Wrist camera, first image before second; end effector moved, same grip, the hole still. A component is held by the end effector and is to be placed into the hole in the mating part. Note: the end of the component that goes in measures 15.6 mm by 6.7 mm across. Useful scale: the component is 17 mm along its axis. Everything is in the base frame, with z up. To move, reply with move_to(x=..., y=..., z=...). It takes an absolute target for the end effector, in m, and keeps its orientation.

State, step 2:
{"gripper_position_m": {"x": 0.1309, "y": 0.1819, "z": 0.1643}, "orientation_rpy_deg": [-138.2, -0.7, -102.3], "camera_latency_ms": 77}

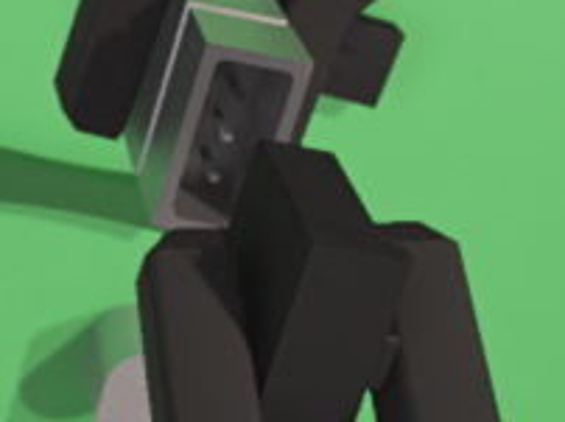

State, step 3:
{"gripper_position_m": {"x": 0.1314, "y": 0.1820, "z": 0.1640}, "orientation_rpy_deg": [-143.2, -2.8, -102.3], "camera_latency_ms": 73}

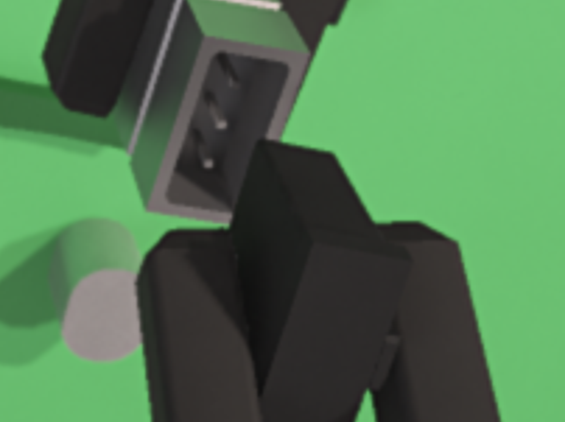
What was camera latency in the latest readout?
73 ms
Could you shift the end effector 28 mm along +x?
move_to(x=0.1594, y=0.1820, z=0.1640)
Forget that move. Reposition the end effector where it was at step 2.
move_to(x=0.1309, y=0.1819, z=0.1643)
